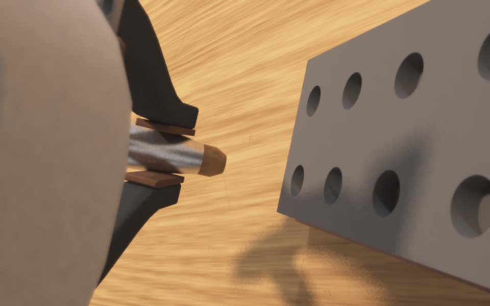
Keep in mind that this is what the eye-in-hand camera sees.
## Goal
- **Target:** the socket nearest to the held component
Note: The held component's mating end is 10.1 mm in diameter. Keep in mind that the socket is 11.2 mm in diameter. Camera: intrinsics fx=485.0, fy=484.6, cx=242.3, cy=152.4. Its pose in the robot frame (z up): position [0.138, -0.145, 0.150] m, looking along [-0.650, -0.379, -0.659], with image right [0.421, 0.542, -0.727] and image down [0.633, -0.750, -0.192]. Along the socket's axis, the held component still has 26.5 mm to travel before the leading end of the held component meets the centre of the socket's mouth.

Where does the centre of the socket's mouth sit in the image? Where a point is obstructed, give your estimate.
(297, 180)
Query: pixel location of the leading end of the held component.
(223, 164)
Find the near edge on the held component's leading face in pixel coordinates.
(225, 164)
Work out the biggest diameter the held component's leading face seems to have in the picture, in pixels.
19
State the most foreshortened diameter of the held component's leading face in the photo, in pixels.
4
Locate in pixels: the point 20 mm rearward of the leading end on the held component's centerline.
(164, 151)
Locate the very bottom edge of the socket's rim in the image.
(293, 196)
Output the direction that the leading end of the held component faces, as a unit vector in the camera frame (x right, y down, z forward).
[0.94, 0.21, 0.25]
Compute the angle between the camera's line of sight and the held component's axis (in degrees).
78
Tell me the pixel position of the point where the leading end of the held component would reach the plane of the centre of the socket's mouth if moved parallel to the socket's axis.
(297, 180)
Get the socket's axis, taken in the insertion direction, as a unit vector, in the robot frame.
[0.37, 0.26, -0.89]
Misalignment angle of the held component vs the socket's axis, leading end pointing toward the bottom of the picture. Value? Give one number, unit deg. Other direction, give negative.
0
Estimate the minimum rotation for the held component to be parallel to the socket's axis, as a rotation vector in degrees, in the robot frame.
[0, 0, 0]
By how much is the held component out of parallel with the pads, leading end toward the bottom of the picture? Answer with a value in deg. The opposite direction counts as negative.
0
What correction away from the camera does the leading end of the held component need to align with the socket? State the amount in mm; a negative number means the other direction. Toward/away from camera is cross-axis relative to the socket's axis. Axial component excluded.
0
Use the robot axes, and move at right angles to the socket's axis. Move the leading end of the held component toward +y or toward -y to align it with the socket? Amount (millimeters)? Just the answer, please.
0 mm
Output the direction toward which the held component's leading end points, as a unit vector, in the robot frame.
[0.37, 0.26, -0.89]
